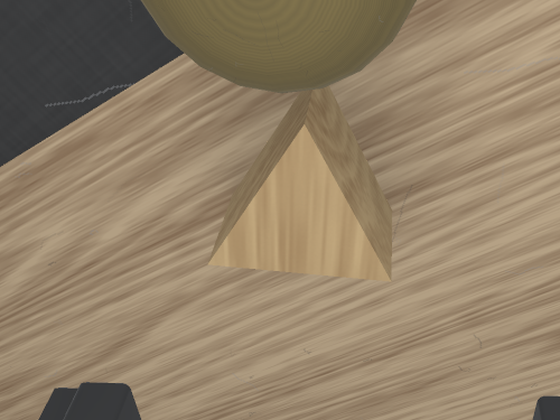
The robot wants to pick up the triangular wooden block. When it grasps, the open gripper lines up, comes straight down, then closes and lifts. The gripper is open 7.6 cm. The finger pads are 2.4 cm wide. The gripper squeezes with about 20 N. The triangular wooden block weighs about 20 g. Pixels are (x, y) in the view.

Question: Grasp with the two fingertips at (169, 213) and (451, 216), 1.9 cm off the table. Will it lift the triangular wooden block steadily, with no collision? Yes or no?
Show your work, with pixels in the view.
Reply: Way in: clear.
The fingers overlap it by 1.4 cm from their tips.
Width at the pads: 4.7 cm
Once gripped, the pads press on it head-on.
Weight: about 20 g
Center of mass: (308, 192), 0.8 cm horizontally from the middle of where it's gripped
The pads can hold that.
Answer: Yes
